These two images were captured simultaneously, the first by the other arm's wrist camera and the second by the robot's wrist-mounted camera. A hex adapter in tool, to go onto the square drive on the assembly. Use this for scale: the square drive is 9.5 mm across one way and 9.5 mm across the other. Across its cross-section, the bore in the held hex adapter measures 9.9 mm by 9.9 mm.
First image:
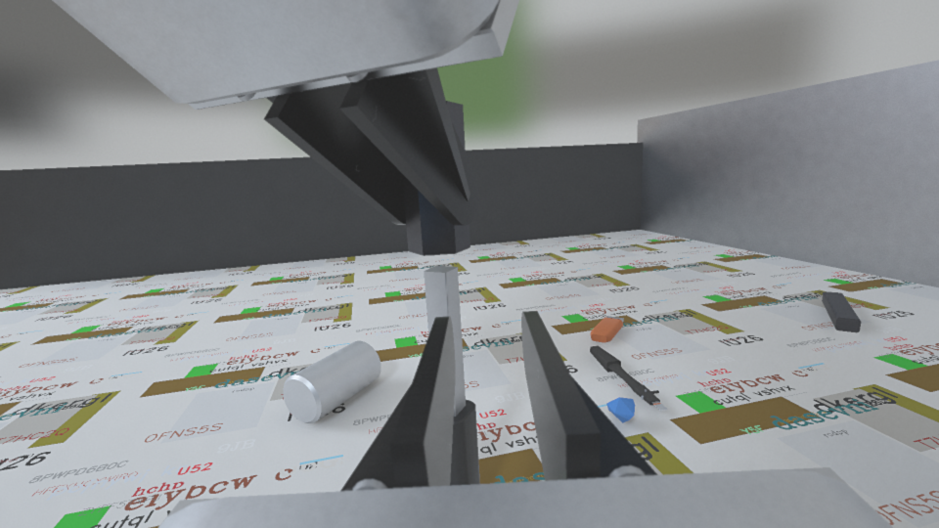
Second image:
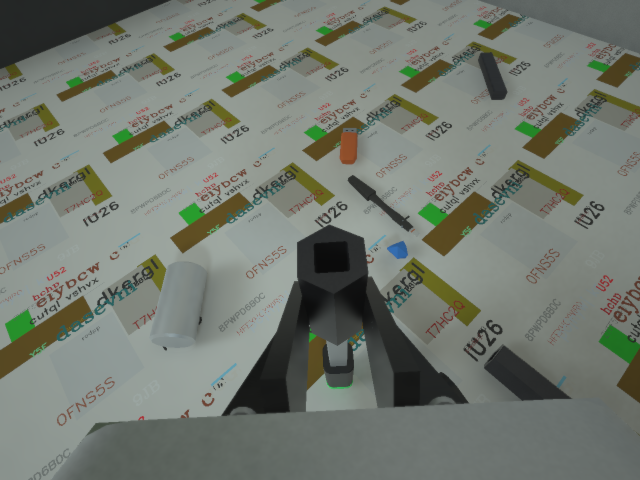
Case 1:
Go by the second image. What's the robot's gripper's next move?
It's lined up and straight, so slide it straight on.
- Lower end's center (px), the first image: (439, 250)
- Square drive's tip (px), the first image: (440, 269)
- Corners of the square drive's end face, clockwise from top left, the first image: (423, 271), (436, 265), (458, 266), (445, 272)
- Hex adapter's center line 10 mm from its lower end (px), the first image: (437, 222)
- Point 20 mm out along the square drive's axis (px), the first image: (437, 214)
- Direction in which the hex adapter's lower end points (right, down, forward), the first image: [0.05, 0.98, 0.21]
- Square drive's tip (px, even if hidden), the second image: (335, 324)
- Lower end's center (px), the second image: (335, 318)
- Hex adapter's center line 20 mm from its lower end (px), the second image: (334, 298)
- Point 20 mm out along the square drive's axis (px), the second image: (334, 306)
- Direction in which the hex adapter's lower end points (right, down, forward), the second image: [0.06, 0.54, 0.84]
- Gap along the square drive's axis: 7.1 mm
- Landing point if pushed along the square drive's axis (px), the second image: (335, 324)
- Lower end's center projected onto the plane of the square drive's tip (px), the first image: (440, 269)
